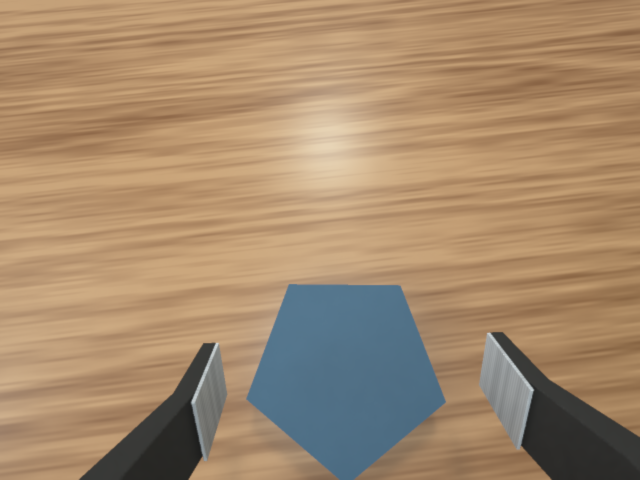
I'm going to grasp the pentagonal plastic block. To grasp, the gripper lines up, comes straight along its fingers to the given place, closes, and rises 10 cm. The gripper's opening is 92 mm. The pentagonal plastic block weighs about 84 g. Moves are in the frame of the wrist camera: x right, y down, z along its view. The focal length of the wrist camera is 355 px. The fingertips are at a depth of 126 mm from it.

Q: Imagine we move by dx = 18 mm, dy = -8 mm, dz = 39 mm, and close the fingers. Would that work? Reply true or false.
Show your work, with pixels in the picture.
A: Open fingertips: (284, 321) and (482, 313)
Their height above the table: 15 mm
Way in: a finger hits the pentagonal plastic block at (270, 365).
Answer: false

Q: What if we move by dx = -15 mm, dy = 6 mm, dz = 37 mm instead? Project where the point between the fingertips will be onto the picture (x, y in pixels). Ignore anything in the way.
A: (313, 348)

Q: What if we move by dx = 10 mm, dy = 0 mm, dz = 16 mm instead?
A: (374, 350)
